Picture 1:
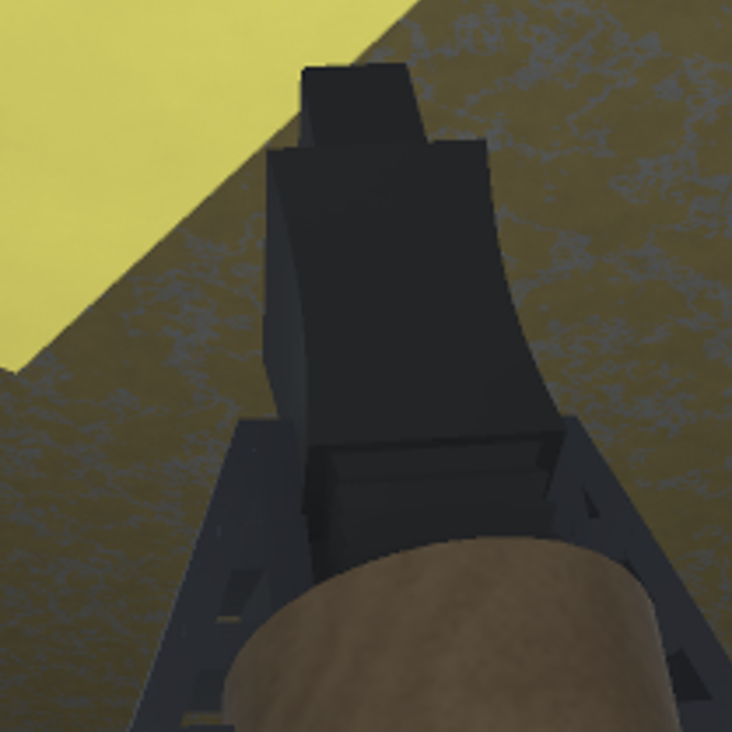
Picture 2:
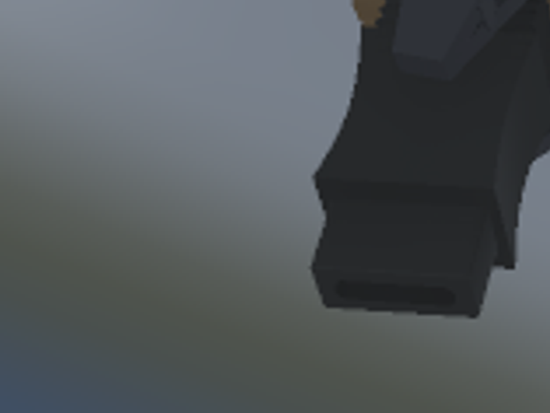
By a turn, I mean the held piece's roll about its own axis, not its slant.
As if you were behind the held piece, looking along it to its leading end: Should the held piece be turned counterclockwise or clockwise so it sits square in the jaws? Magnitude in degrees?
Clockwise, 6°
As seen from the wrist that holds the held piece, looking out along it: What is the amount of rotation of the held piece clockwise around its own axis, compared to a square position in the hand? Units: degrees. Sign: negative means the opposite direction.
-6
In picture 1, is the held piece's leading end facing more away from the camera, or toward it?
Away
